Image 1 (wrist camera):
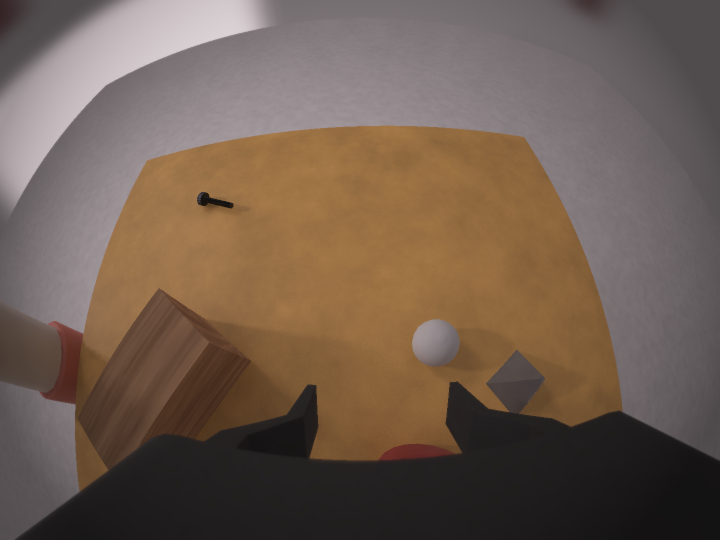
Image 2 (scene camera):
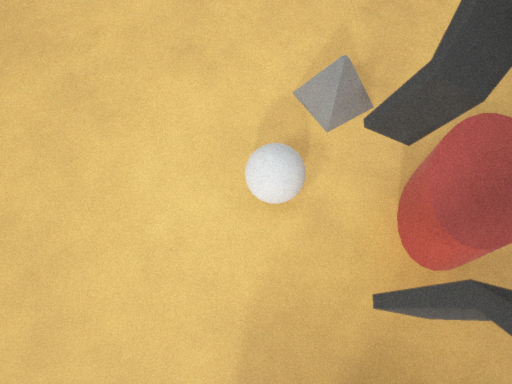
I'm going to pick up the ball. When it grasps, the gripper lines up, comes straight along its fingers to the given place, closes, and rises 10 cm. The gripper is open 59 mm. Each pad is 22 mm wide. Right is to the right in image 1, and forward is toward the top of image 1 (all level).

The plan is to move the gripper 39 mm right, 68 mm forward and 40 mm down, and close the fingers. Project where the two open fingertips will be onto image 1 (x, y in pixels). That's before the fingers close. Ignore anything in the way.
(391, 298) and (476, 296)

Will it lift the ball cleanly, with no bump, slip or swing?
No

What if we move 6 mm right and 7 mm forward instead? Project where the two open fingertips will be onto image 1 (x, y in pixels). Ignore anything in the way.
(331, 391) and (459, 387)

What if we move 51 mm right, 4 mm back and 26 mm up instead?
(447, 417) and (571, 393)

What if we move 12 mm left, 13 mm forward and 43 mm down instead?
(309, 383) and (407, 384)

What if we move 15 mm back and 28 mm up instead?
(304, 449) and (470, 442)
